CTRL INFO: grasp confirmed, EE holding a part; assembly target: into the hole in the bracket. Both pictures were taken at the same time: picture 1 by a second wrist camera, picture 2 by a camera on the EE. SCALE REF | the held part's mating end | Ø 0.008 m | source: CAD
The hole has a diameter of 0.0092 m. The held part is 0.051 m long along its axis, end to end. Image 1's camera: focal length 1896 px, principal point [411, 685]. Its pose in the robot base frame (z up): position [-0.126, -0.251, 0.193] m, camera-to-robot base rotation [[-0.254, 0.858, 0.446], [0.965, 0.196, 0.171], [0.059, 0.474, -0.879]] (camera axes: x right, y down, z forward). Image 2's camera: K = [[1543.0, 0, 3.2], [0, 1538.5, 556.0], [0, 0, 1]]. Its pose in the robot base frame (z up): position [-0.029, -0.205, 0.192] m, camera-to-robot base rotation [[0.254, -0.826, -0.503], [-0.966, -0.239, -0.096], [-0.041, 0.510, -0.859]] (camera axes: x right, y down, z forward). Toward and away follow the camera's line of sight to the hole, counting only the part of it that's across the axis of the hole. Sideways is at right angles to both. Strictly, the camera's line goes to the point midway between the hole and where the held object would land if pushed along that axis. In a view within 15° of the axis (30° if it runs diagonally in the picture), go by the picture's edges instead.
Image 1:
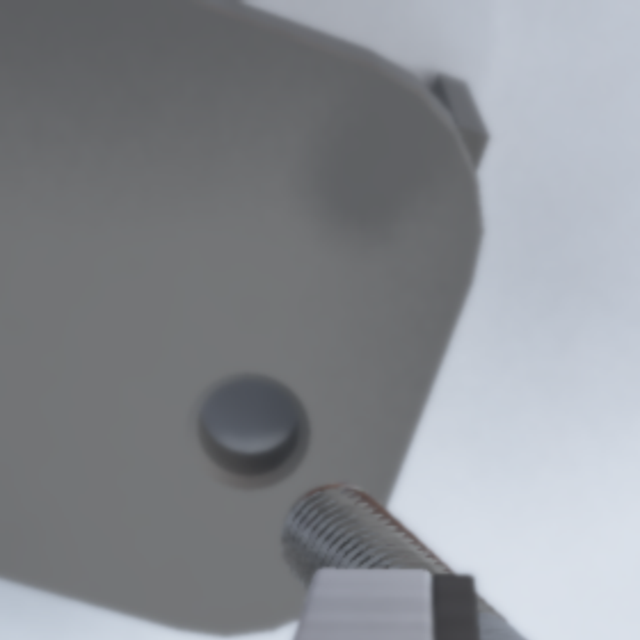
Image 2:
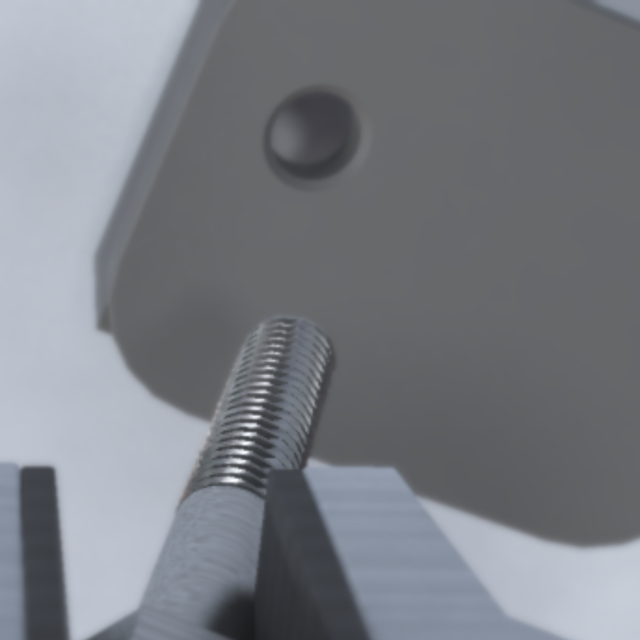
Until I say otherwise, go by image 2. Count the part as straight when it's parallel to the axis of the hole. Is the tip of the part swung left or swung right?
It's swung right.
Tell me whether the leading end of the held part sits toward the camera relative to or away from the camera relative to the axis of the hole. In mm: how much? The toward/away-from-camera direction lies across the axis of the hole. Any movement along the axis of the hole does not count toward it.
away, 4 mm
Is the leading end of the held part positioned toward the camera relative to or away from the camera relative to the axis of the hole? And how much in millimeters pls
away, 4 mm
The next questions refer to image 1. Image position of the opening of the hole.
[248, 432]
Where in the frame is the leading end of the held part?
[333, 535]
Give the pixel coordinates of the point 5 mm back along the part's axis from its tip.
[354, 557]
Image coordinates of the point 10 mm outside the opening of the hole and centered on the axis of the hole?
[246, 474]
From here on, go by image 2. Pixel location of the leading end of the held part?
[289, 355]
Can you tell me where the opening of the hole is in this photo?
[317, 139]
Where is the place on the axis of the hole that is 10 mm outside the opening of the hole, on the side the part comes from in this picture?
[331, 167]
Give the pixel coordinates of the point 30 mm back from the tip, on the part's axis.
[219, 557]
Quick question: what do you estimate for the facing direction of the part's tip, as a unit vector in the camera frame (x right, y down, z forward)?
[0.30, -0.56, 0.77]
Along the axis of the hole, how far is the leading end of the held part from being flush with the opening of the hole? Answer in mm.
40 mm
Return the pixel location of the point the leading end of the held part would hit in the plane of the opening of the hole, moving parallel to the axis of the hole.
[245, 206]
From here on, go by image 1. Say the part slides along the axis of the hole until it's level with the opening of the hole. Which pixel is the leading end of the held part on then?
[322, 353]
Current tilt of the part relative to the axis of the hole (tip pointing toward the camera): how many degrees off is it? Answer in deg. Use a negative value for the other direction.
-6
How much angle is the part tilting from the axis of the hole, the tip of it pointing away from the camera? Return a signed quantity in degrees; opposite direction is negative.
6
